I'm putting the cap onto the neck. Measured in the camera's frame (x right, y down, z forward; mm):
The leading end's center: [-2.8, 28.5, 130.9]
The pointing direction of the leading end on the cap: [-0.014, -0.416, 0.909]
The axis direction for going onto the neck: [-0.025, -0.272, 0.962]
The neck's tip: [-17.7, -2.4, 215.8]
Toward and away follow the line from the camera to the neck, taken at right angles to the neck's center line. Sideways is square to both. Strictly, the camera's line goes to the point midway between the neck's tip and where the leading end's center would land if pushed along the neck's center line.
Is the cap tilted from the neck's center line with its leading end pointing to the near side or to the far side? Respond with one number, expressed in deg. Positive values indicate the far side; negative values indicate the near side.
-9
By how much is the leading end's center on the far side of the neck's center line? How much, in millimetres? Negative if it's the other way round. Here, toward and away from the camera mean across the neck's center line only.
5.3
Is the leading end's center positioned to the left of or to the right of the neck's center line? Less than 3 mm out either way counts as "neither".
right
